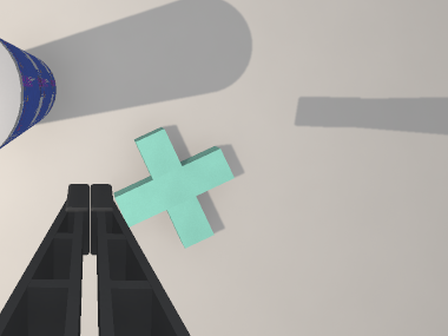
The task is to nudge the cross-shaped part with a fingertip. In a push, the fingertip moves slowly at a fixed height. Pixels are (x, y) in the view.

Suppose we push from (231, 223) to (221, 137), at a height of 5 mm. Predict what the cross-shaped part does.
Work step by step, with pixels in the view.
In the view, it goes mostly up.
The center of mass is at (172, 185).
The push's line passes right of the center of mass.
Pushing up, right of the center of mass, turns it counterclockwise.
Answer: It slides, and turns counterclockwise by about 35° (seen from above).
